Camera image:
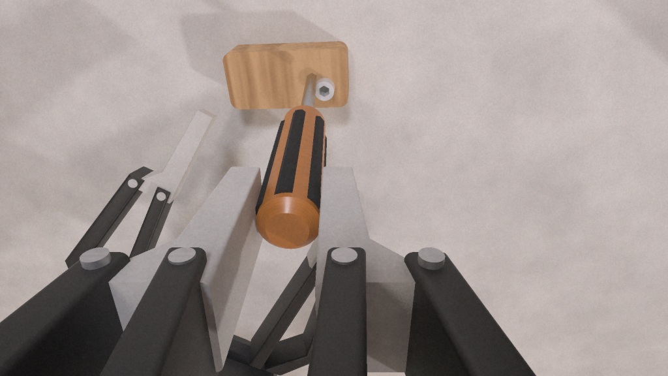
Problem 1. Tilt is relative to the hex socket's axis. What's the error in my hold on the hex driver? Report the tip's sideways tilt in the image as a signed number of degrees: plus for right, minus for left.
-4°
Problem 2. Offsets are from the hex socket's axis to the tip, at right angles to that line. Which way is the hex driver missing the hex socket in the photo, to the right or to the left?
It's missing it to the left.
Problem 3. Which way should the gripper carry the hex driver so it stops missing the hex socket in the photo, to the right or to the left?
It should carry it to the right.
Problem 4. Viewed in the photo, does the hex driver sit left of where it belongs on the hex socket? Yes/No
Yes
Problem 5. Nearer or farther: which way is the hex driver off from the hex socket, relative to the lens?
Nearer
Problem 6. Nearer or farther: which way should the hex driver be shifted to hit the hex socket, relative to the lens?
Farther
